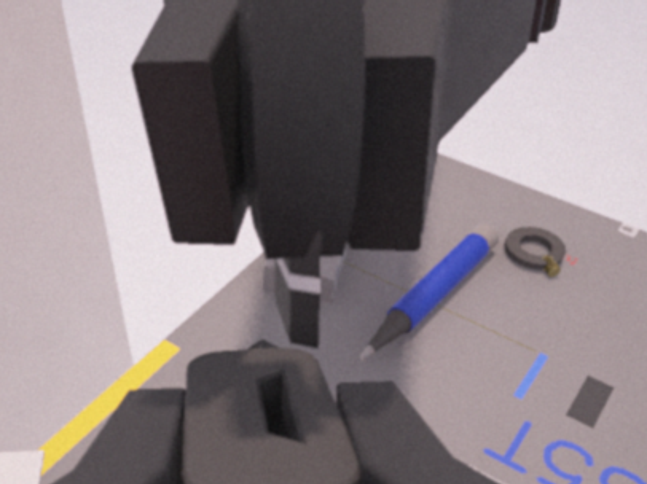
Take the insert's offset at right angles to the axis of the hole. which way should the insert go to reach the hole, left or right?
left
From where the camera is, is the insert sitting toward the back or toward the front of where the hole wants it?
front
